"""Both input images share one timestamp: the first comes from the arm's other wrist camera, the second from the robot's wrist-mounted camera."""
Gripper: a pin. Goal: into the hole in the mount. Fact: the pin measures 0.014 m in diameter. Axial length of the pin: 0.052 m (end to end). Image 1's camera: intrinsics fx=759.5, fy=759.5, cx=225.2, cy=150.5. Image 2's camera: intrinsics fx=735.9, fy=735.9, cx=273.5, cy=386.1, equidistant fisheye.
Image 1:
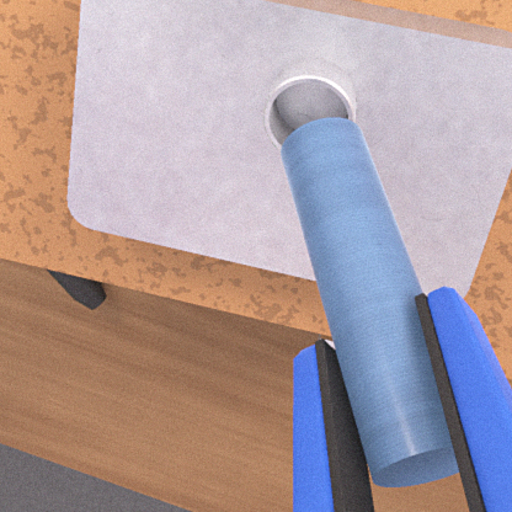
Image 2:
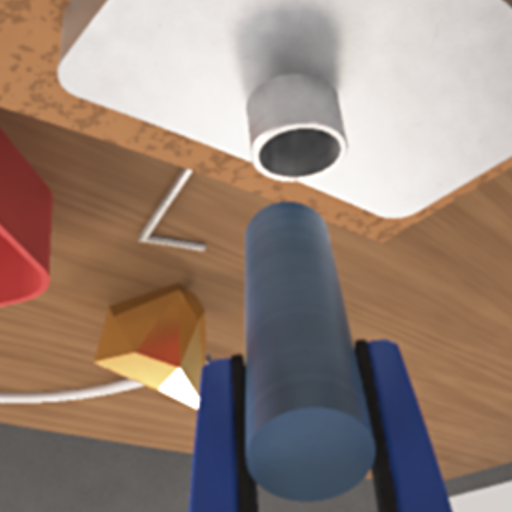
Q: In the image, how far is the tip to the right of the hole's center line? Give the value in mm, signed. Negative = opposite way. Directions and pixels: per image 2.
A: -4.2

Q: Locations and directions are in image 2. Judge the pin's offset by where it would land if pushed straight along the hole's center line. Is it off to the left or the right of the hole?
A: left

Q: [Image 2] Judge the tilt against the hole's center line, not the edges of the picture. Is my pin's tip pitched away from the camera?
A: Yes.

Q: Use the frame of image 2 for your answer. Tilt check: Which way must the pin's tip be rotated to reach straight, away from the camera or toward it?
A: The tip must be rotated 33° toward the camera.
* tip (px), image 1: (321, 146)
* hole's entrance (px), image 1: (308, 120)
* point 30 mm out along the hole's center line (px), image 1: (292, 191)
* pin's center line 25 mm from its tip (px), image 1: (365, 276)
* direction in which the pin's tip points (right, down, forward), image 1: [-0.17, -0.76, 0.63]
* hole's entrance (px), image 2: (299, 153)
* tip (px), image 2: (286, 239)
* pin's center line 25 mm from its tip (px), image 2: (296, 321)
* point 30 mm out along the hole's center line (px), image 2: (322, 305)
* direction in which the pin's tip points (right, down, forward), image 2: [-0.04, -0.61, 0.79]
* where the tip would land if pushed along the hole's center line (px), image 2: (276, 156)
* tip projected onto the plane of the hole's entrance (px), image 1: (327, 109)

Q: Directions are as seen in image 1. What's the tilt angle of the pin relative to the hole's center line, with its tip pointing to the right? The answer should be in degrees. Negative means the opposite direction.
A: -22
